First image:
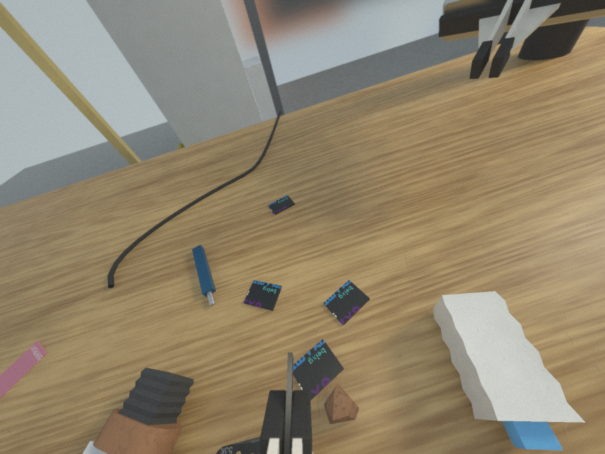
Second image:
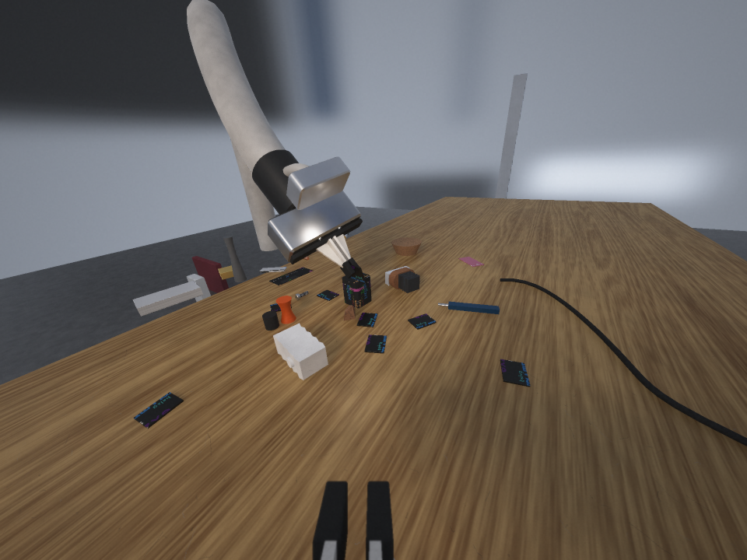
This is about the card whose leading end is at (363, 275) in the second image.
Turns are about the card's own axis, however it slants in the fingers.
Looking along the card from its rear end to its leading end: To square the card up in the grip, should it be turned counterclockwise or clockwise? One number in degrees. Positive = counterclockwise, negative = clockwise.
1.2
